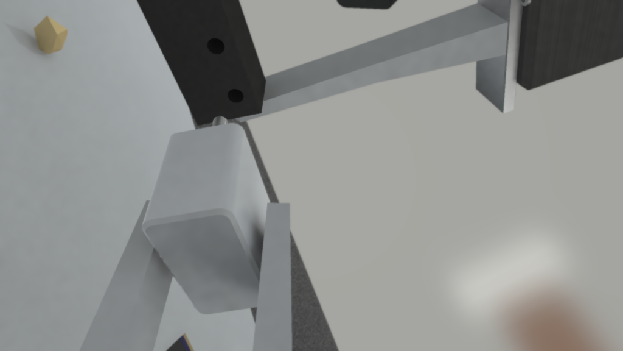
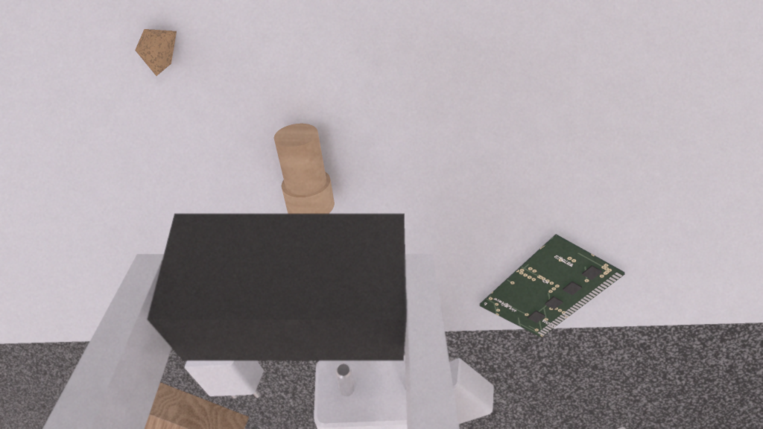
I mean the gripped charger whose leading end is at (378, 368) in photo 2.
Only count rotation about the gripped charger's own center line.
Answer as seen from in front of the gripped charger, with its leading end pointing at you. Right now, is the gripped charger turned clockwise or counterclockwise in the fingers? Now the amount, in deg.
12 deg clockwise
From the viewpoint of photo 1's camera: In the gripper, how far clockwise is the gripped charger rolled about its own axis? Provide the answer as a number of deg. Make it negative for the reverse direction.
-12
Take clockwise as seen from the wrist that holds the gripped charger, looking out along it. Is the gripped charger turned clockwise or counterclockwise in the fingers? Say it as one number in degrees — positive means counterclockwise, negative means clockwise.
+12
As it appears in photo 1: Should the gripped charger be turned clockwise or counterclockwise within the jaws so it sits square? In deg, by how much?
12 deg clockwise
